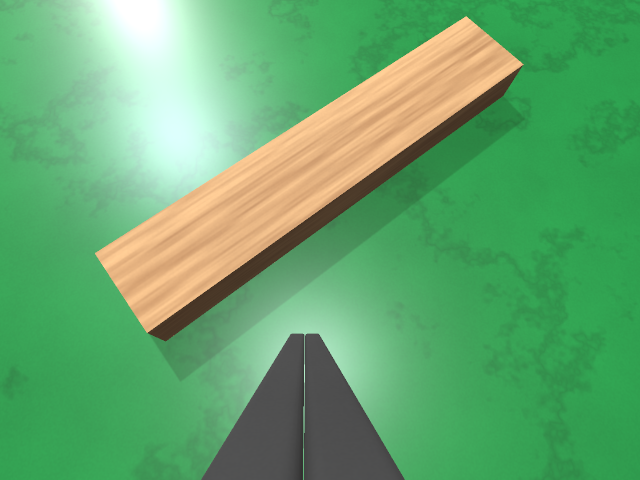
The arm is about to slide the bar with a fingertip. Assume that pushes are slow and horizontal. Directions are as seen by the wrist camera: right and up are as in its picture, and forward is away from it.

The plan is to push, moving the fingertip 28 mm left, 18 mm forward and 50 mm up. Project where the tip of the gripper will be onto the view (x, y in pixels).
(224, 186)

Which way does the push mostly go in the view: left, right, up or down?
up

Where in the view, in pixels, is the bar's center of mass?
(331, 162)

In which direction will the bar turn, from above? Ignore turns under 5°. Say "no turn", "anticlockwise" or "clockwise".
clockwise

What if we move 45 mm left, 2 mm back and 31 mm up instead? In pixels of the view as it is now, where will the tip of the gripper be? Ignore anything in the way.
(152, 241)

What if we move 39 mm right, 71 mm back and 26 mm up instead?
(570, 279)
